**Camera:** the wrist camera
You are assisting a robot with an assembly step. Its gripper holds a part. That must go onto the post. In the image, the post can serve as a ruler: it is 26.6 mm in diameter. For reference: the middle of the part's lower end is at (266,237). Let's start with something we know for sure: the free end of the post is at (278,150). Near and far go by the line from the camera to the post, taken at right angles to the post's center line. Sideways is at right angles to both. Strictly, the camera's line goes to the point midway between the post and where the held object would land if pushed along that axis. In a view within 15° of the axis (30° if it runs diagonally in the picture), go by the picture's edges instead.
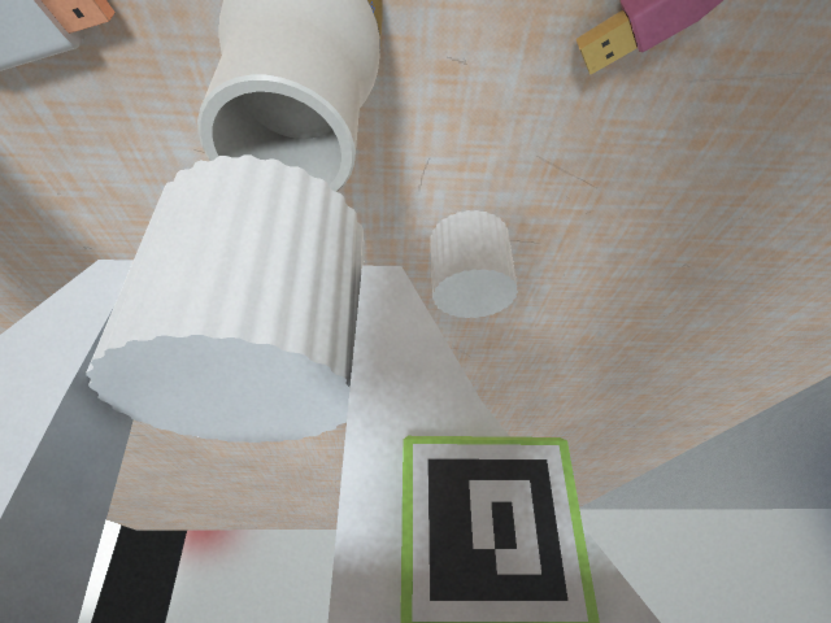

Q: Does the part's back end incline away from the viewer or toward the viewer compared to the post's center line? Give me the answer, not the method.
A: Toward

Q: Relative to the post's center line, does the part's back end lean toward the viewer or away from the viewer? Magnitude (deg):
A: Toward, 2°

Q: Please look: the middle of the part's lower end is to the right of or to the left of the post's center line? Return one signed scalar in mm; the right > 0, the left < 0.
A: +1

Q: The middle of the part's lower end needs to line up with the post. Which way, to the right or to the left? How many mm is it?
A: Left, 1 mm

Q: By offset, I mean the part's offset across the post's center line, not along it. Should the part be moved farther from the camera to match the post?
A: No

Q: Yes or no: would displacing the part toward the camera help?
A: Yes
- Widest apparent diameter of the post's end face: 158 px
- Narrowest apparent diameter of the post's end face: 116 px
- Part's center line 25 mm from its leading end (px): (237,377)

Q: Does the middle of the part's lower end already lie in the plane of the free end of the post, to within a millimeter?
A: No
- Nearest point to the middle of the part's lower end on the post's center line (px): (262,221)
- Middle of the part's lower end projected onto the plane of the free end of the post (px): (282,167)
